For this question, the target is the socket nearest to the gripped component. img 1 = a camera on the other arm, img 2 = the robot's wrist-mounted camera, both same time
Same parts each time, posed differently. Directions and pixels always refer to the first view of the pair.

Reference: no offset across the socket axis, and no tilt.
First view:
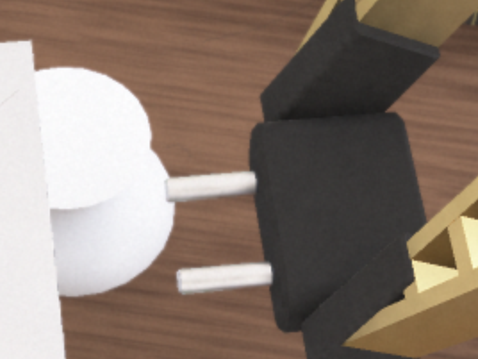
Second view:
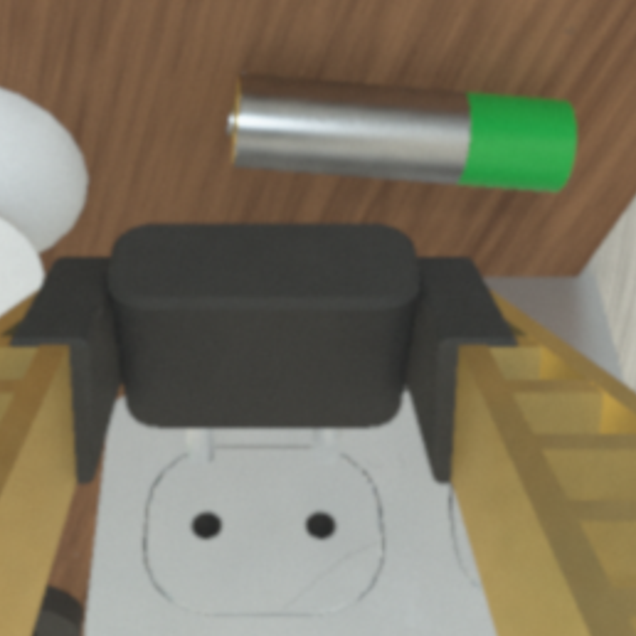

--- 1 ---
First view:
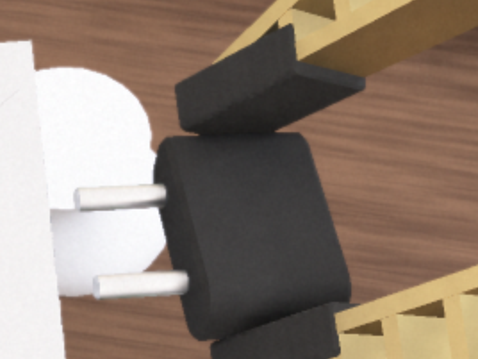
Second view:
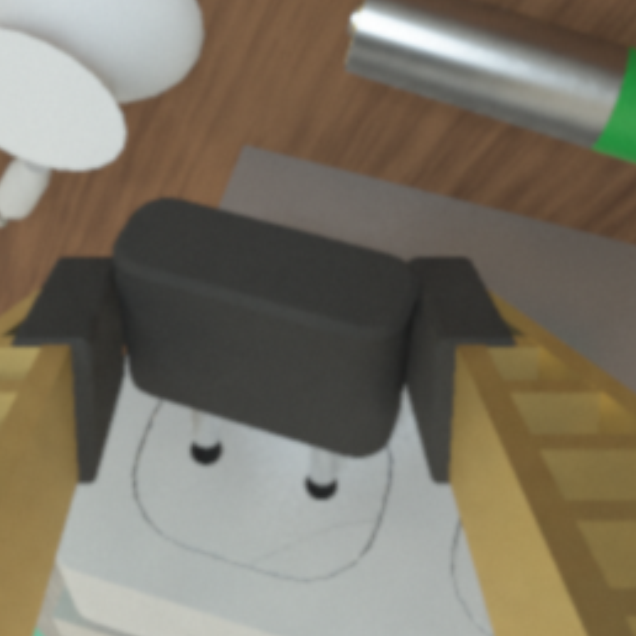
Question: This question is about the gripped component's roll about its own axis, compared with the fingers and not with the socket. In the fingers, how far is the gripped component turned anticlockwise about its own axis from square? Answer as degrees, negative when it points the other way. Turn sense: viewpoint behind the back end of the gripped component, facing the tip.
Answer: -21

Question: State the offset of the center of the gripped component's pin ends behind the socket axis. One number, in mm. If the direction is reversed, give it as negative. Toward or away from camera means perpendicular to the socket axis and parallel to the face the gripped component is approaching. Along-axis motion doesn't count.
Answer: -0.3

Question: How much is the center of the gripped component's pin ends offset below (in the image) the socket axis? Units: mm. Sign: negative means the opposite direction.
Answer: -0.1
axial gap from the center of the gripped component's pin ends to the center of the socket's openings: 5.5 mm

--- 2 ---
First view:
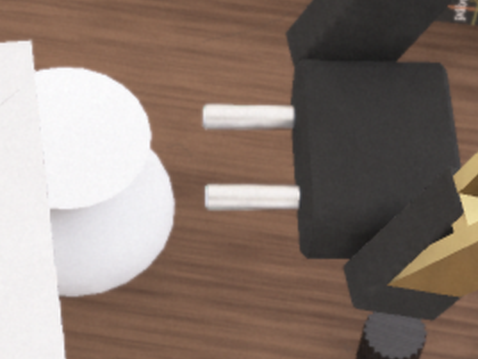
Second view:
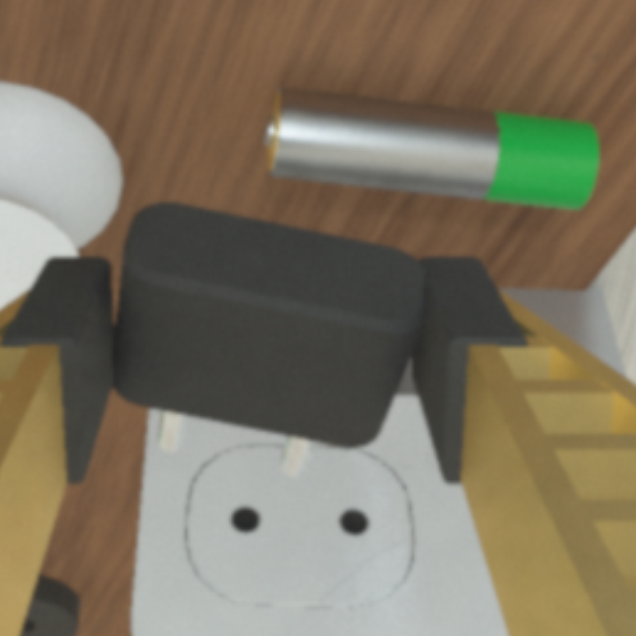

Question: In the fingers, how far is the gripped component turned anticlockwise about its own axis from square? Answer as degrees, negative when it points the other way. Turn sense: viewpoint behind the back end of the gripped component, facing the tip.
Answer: -7

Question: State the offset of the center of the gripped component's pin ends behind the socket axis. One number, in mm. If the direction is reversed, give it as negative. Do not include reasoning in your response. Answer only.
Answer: 2.6

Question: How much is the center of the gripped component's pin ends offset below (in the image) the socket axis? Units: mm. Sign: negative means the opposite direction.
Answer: -13.3
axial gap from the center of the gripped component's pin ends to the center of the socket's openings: 28.1 mm
